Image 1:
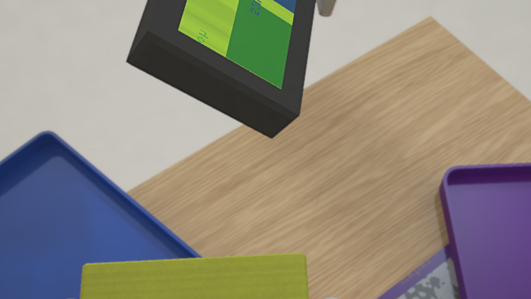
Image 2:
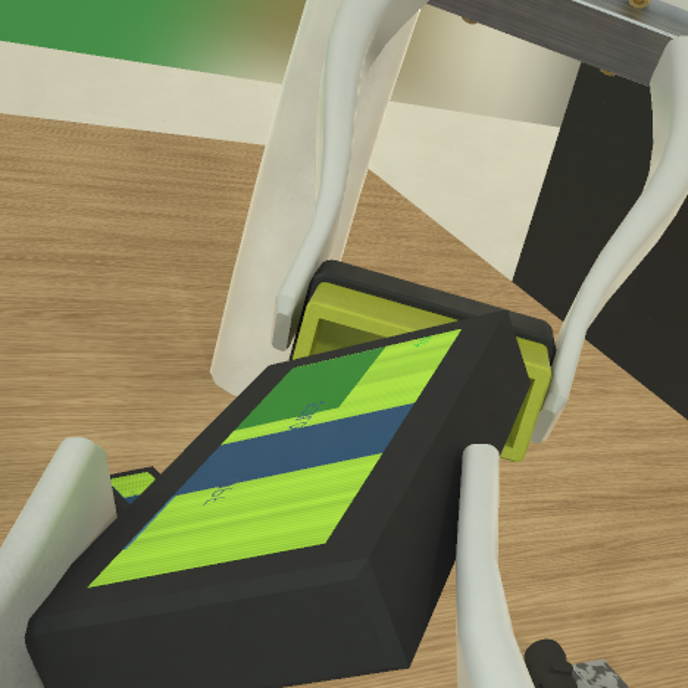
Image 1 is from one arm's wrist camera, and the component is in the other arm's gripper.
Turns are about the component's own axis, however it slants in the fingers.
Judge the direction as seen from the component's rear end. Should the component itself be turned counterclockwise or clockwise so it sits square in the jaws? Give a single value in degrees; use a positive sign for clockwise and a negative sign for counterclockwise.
18

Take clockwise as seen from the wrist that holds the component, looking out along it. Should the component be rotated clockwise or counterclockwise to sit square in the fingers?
clockwise
